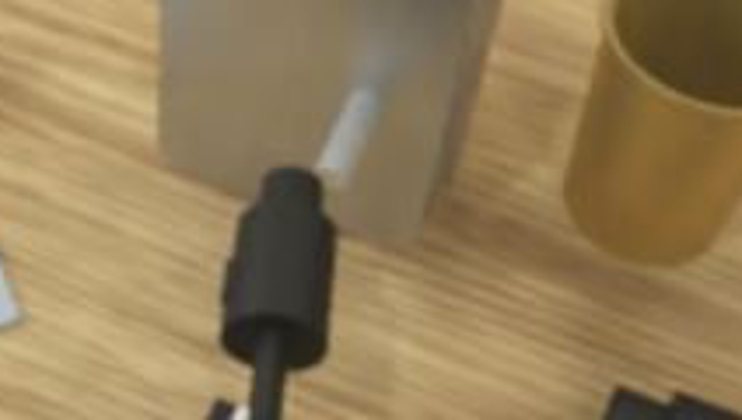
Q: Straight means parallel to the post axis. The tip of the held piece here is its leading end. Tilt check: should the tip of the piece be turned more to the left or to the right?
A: right
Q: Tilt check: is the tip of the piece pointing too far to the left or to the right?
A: left
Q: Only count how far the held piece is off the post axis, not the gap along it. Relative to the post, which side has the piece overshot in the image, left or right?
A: Left
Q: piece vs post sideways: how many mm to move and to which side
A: 5.6 mm, right
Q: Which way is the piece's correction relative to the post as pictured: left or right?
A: Right
